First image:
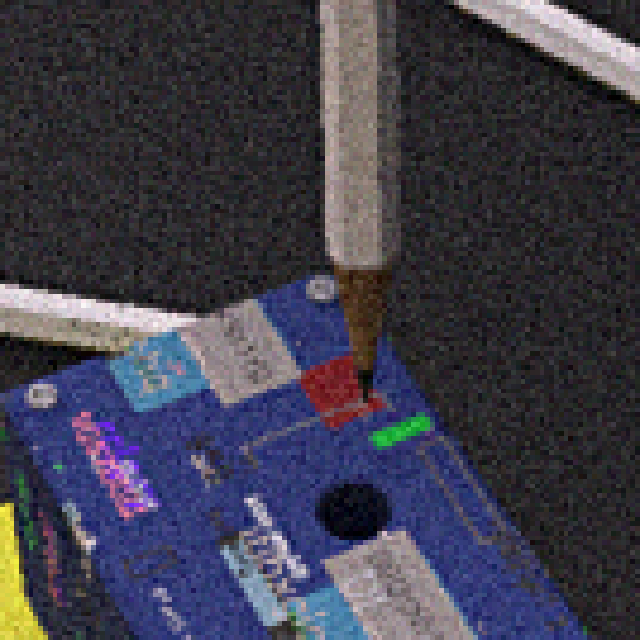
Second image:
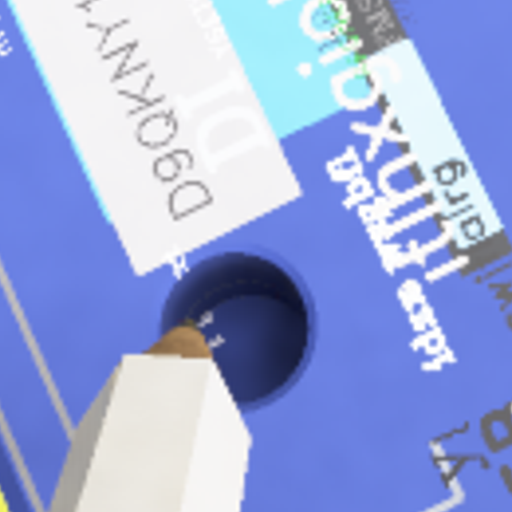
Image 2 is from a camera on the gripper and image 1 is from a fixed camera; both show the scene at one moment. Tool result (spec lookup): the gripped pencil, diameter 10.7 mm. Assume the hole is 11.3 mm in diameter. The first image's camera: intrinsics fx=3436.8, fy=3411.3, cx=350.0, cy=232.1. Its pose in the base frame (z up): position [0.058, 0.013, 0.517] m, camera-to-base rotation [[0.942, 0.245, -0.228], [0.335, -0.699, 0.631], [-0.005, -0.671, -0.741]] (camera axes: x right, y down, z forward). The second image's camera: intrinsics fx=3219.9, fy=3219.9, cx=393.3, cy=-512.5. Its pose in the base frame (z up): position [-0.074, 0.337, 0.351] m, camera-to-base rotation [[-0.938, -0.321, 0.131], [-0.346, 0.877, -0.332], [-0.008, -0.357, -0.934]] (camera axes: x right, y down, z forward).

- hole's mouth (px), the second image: (233, 326)
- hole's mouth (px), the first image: (354, 509)
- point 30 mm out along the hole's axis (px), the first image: (353, 385)

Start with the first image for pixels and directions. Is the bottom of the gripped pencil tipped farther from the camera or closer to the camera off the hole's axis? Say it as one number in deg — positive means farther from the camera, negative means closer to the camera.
-21

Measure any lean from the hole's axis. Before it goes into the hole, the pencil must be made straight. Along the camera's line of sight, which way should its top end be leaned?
Toward the camera
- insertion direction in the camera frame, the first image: [0.00, 0.67, 0.74]
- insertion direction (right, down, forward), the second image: [0.01, 0.36, 0.93]
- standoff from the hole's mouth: 23.4 mm

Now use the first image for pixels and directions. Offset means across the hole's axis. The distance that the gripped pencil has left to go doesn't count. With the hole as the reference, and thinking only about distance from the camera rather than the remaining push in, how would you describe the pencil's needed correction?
Closer to the camera
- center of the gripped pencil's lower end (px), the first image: (365, 400)
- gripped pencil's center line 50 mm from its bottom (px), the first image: (360, 96)
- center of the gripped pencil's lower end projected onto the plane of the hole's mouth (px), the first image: (365, 496)
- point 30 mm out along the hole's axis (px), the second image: (209, 276)
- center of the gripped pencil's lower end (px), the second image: (189, 326)
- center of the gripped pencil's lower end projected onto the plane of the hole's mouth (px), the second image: (210, 361)
